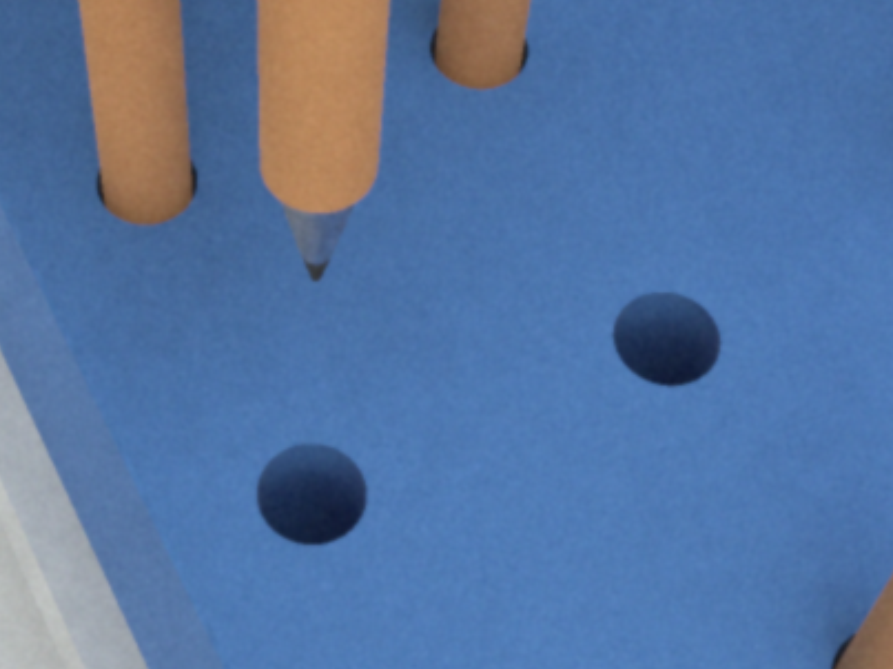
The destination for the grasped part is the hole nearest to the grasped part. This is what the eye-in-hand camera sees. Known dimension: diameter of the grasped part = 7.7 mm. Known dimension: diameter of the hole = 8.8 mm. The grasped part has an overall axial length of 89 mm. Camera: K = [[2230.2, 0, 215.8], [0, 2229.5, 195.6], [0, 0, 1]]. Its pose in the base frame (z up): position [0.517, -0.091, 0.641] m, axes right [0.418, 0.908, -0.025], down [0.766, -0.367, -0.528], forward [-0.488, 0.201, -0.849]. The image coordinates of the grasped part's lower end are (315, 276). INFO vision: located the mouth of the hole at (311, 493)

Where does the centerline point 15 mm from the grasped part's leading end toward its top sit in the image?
(318, 162)
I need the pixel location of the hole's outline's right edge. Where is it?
(367, 495)
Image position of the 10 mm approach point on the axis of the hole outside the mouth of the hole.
(313, 439)
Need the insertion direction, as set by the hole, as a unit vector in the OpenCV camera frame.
[0.02, 0.53, 0.85]
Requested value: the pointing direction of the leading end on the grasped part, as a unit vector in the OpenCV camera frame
[0.02, 0.53, 0.85]
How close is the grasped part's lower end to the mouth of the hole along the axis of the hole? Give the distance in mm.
26.0 mm
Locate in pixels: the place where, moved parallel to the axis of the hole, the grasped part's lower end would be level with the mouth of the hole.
(311, 436)
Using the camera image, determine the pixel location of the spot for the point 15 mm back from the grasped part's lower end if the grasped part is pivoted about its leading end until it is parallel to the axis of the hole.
(318, 162)
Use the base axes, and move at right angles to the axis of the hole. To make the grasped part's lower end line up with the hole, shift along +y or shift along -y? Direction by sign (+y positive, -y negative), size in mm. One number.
-2.2
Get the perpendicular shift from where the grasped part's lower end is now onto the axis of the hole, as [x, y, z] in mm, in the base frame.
[4.6, -2.2, 0.0]
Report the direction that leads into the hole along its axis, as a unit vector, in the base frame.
[0.00, 0.00, -1.00]
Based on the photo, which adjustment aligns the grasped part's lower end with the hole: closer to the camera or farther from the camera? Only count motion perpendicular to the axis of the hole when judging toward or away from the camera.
Closer
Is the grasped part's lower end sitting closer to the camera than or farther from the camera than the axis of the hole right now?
Farther
